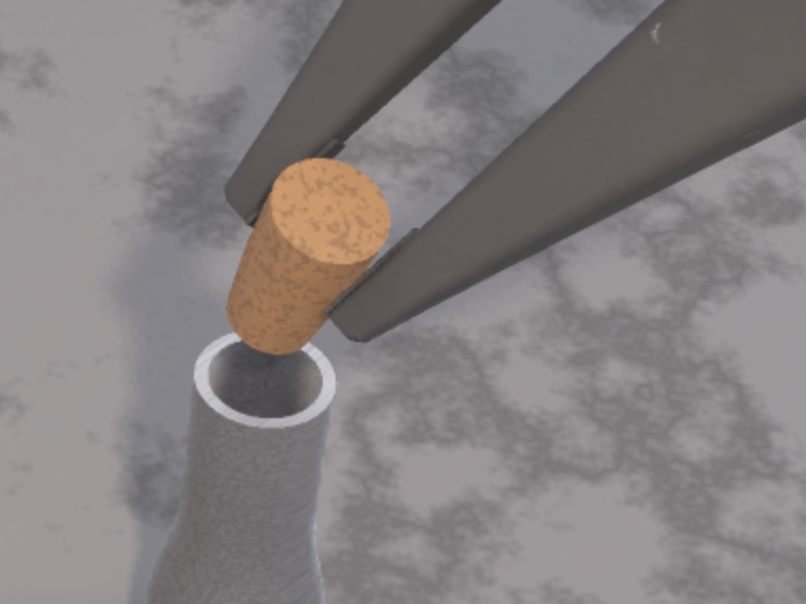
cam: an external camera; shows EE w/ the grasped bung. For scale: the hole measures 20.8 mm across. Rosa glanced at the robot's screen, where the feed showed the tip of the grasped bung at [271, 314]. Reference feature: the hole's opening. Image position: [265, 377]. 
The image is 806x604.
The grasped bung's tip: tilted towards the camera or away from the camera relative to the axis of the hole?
away
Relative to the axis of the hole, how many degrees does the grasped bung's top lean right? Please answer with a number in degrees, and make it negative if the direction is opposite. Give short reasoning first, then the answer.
Tip at [271, 314]
30 mm back along its center line: [323, 223]
If it were straight, that would be at [288, 185]
The difference has a component of 40.0 px right
At about 5.94 px/mm, that's 40.0 / 5.94 = 6.7 mm
Its top leans asin(6.7 / 30) = 13° that way, so its tip points left
Answer: 13
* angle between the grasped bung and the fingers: 49°
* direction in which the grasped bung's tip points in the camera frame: [-0.19, 0.47, 0.86]
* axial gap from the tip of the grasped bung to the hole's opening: 16.7 mm
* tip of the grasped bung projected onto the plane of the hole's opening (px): [262, 382]
